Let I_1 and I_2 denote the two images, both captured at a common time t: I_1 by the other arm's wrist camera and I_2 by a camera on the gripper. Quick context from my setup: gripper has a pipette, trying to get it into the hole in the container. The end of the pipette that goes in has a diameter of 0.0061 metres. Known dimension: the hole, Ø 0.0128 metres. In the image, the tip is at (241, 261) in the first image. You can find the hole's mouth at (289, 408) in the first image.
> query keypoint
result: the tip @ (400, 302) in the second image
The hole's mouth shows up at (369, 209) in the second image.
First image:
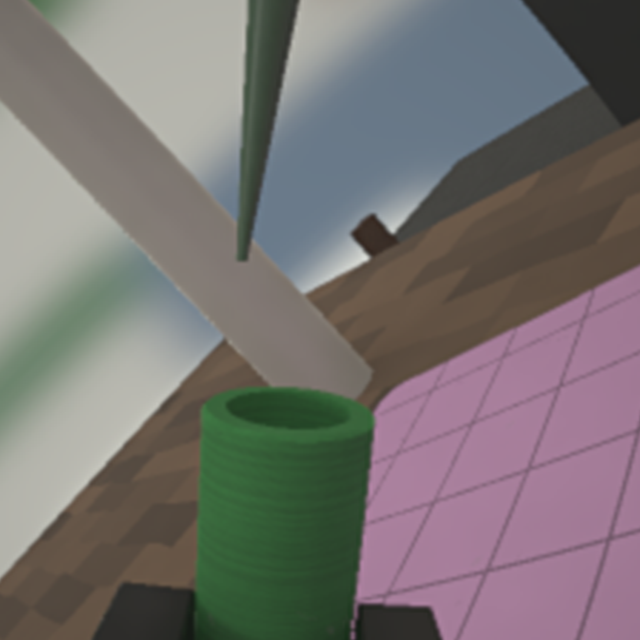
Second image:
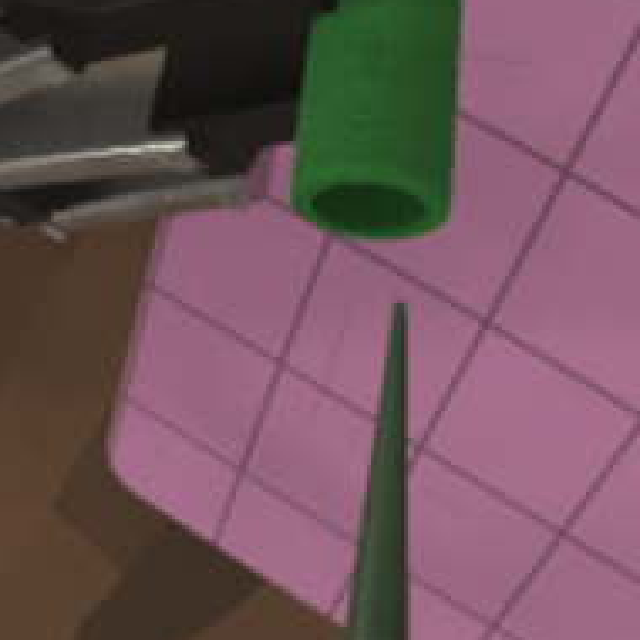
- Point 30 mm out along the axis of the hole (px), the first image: (310, 105)
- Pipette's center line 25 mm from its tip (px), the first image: (270, 25)
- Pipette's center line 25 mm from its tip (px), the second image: (381, 569)
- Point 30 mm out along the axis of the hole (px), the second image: (345, 486)
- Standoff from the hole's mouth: 13.6 mm
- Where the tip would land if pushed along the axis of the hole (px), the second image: (410, 174)
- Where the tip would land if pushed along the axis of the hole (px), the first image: (234, 384)
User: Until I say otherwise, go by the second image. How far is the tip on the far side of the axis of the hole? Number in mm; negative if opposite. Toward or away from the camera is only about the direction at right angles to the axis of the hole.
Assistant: -9.0
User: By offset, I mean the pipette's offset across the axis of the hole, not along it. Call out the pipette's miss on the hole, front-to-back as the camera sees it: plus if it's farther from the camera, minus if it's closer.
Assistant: -9.0 mm
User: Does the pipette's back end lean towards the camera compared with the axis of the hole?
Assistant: No
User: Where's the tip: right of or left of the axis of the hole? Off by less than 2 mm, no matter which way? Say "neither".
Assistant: Right
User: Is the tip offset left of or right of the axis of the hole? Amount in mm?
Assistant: Right, 3.8 mm
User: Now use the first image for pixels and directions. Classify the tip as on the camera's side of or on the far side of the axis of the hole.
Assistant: Far side
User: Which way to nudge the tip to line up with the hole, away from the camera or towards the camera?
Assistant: Towards
